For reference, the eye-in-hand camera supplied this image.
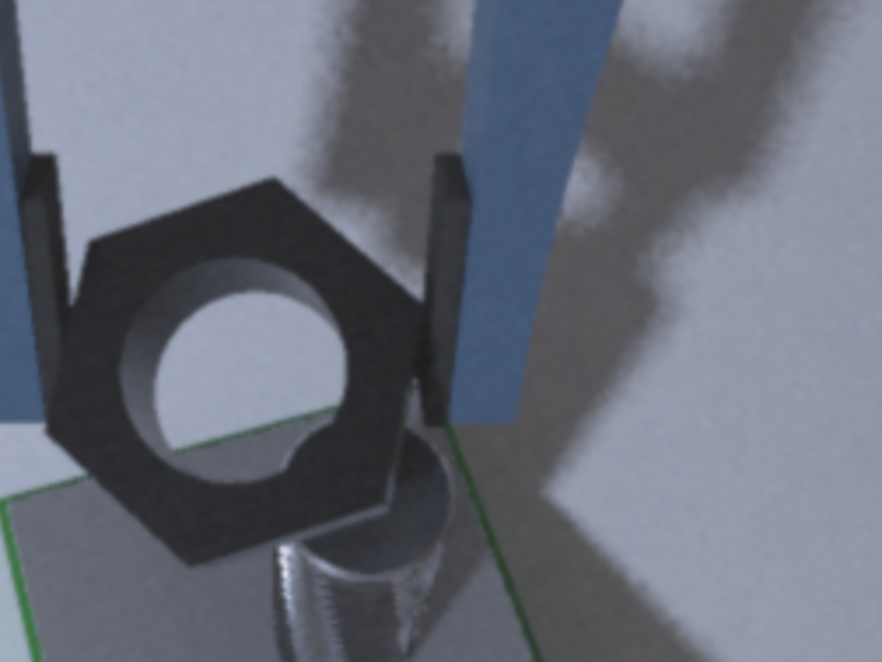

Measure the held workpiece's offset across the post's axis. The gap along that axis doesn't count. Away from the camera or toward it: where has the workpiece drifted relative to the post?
Away from it
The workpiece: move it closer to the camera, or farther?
Closer
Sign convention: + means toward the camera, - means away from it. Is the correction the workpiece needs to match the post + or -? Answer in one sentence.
The correction is +.
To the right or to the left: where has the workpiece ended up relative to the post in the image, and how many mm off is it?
To the left, 12.3 mm
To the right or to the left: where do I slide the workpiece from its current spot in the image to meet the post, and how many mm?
To the right, 12.3 mm
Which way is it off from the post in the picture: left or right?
Left
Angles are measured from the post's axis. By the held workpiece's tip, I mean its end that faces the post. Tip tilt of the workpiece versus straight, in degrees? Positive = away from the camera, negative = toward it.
+19°
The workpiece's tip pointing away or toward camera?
away
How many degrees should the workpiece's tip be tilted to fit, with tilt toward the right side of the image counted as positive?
-5°
